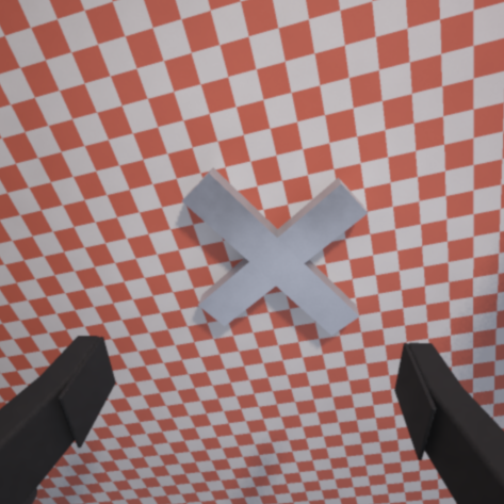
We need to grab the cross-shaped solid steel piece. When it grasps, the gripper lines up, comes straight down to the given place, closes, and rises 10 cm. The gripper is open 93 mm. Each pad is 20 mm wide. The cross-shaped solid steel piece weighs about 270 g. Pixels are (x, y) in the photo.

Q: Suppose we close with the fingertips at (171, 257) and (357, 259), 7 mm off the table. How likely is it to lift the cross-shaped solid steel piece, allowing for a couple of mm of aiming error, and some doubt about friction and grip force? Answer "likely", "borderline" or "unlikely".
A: likely
